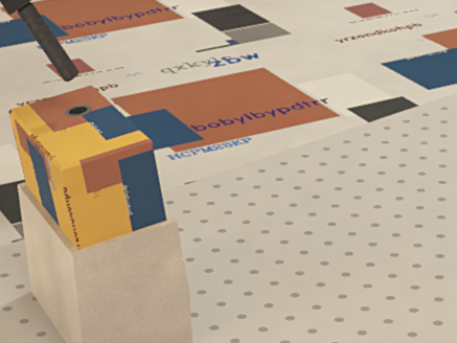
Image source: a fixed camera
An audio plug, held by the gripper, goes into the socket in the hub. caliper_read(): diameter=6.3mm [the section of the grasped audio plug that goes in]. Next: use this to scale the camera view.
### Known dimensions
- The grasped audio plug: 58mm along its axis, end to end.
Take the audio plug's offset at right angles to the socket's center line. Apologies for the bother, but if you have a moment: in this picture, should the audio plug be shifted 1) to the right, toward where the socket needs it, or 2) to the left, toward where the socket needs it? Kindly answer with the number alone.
2
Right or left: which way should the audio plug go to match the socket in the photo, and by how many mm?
Left, 0.6 mm
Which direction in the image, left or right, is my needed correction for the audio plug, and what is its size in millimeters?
Left, 0.6 mm
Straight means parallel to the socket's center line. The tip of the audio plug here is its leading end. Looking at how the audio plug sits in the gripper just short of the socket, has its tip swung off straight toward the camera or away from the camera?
Its tip has swung 14° toward the camera.
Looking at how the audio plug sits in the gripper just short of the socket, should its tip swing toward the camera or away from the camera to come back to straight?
Its tip should swing 14° away from the camera.
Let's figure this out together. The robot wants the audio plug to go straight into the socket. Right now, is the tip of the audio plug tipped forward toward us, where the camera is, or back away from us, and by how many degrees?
Forward toward us, 14 degrees.
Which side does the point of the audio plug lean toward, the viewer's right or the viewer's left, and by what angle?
The viewer's right, 23°
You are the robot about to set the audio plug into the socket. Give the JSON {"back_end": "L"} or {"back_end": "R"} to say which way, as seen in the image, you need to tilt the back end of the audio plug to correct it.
{"back_end": "R"}
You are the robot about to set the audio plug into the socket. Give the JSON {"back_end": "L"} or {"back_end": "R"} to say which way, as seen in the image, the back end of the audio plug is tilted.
{"back_end": "L"}
